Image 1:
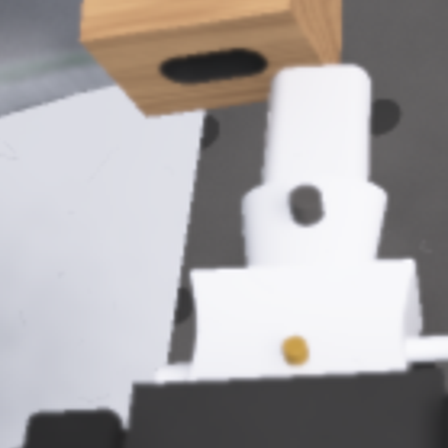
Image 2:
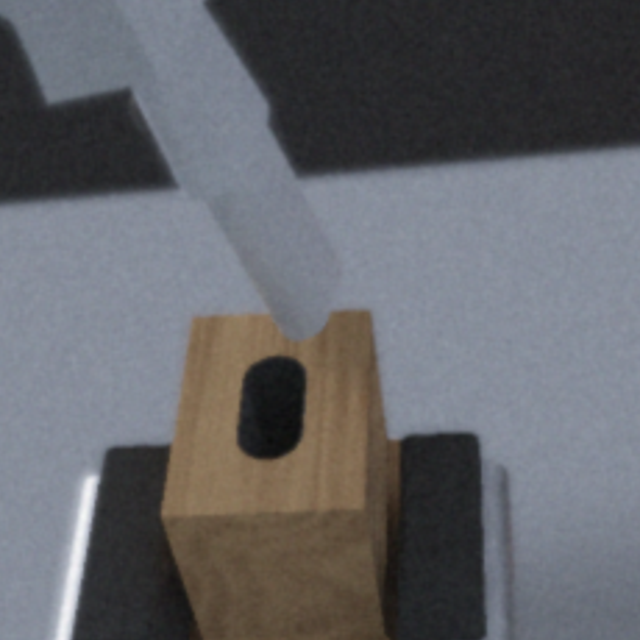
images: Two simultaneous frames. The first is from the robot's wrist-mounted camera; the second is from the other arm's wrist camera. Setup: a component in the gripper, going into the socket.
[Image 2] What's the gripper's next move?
Tilt the component's rear end 16 deg to the right and 8 deg nearer to the camera, pivoting on its leading end. Roll it 11 deg anticlockwise, as seen from its rear end. Shift the component 4 mm to the left and 8 mm nearer to the camera. Then push it straight in.
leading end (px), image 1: (320, 81)
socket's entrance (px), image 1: (213, 66)
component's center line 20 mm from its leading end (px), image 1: (311, 250)
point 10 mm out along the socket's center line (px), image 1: (208, 168)
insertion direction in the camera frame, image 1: [-0.02, -0.92, 0.38]
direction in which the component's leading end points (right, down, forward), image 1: [-0.02, -0.76, 0.65]
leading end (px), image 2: (314, 301)
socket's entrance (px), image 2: (272, 406)
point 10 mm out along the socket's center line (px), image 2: (250, 306)
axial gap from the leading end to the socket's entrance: 1 mm
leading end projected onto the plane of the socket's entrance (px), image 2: (316, 314)
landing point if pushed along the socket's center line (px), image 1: (321, 68)
